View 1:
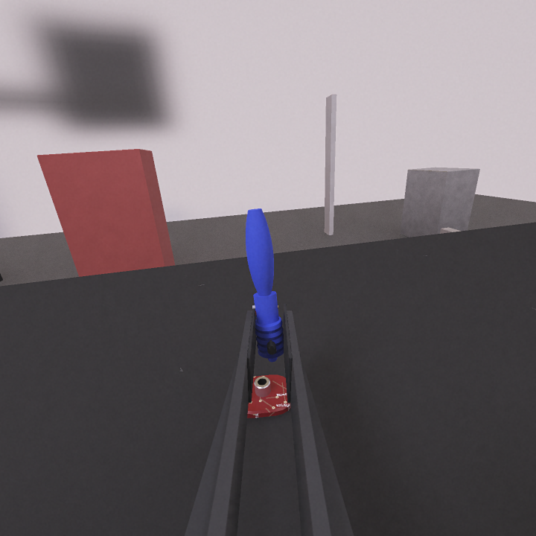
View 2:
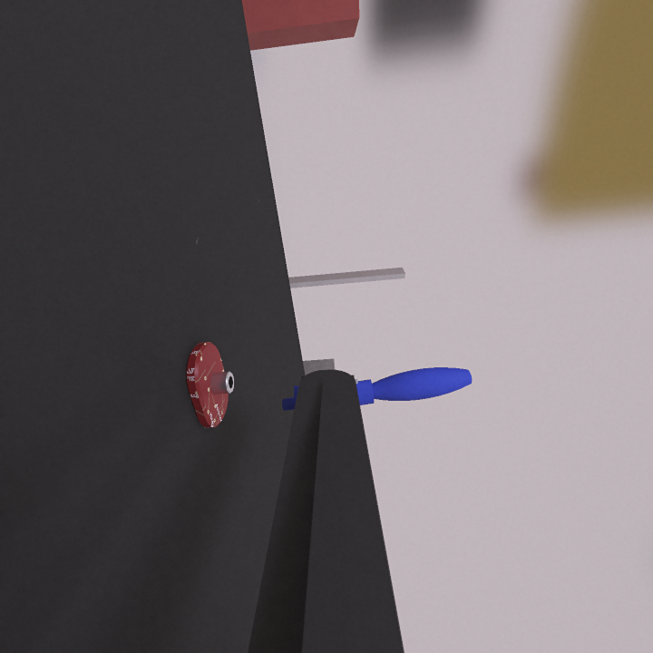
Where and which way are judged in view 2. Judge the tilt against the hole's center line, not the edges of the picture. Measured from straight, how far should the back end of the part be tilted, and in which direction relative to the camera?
3°, toward the camera
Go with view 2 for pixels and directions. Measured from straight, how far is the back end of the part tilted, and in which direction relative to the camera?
3°, away from the camera
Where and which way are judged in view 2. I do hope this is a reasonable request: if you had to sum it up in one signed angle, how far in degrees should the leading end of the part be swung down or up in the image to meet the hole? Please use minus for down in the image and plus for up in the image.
+5°
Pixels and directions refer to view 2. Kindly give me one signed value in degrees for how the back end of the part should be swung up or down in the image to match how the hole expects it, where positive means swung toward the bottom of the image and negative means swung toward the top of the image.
+5°
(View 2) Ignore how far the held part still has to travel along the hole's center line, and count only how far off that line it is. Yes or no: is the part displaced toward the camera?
Yes
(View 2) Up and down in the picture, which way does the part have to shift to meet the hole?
Up
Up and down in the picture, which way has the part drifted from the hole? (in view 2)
Down
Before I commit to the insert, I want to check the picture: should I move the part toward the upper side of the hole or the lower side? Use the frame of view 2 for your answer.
Move it toward the upper side in the picture.
